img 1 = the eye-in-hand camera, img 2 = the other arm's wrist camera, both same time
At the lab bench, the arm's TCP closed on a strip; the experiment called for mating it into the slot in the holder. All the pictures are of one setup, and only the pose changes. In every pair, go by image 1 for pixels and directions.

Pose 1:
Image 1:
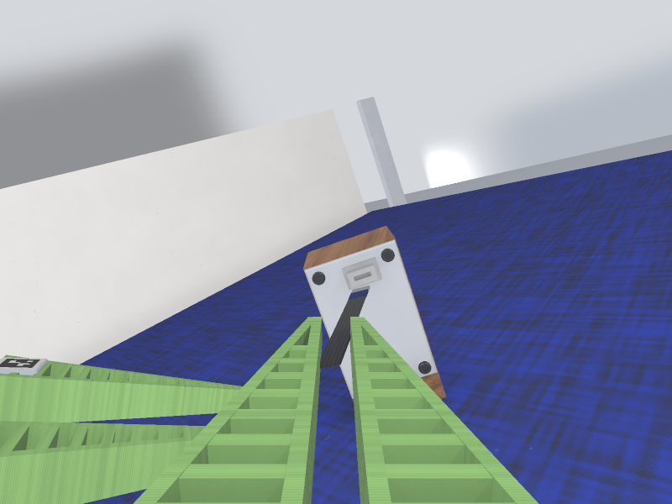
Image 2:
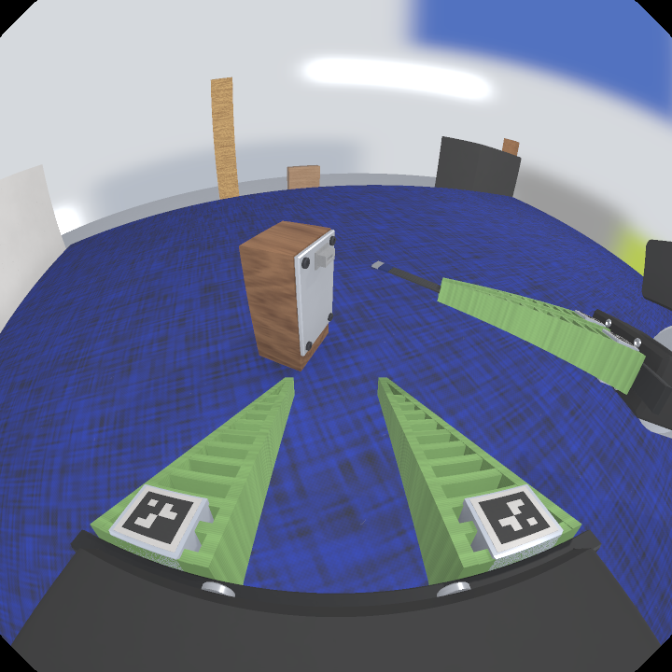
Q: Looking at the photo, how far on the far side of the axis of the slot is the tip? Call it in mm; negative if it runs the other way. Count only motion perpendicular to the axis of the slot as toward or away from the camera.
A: -3

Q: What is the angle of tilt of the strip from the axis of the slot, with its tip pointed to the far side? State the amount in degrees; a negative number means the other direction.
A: -2

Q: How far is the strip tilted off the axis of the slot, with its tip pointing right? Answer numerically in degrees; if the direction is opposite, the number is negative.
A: 13

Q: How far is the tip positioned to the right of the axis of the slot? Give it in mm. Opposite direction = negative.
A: -2
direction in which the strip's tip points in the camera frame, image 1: [0.21, -0.29, 0.94]

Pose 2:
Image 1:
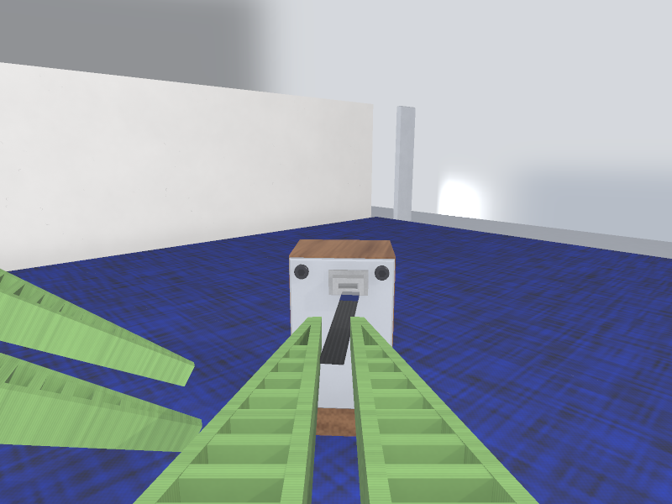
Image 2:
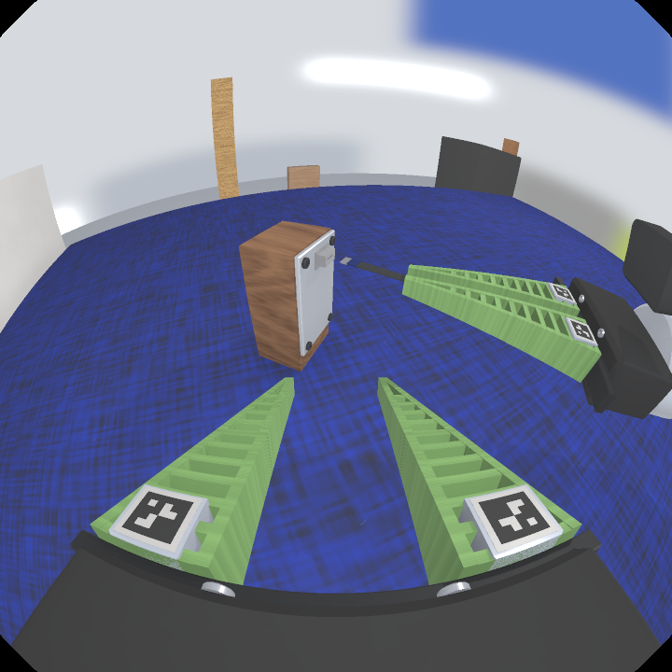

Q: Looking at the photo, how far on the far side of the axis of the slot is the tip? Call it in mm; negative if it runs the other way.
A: 0

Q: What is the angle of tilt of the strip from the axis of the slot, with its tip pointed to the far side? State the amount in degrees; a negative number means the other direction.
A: -1

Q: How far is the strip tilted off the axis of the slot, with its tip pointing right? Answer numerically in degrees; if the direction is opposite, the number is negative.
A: 4

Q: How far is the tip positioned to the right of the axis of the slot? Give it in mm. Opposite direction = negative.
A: 1
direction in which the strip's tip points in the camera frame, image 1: [0.13, -0.24, 0.96]
